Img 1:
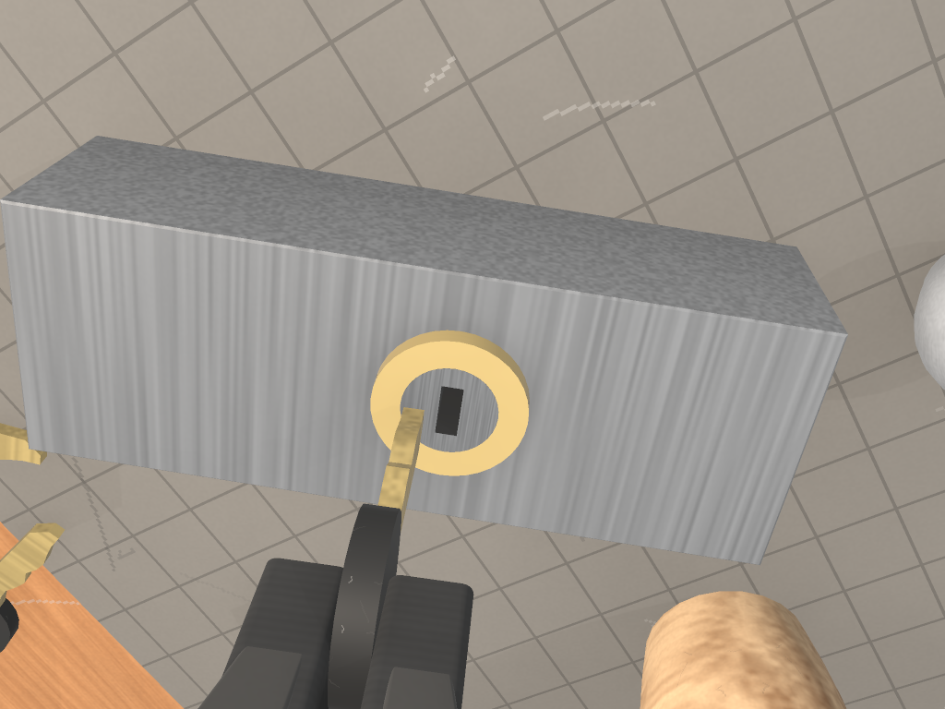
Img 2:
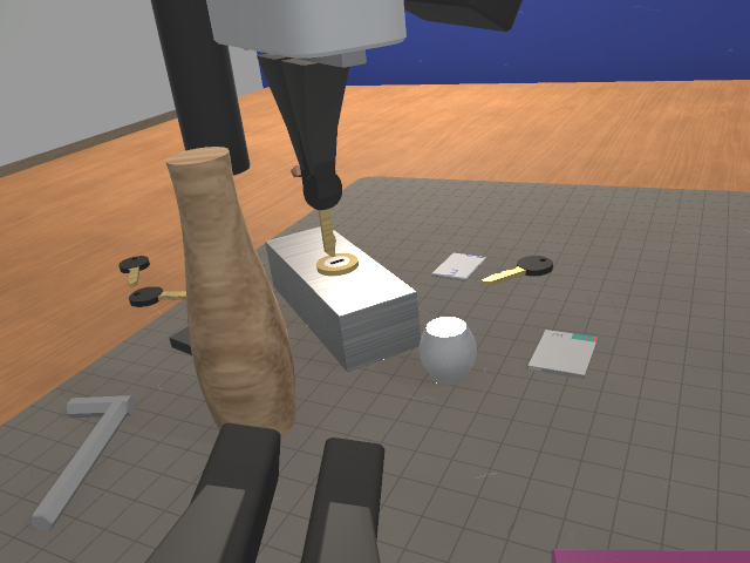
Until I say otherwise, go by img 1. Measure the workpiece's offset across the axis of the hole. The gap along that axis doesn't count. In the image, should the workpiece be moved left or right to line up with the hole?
Right

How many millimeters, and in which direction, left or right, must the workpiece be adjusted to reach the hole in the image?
4.5 mm, right
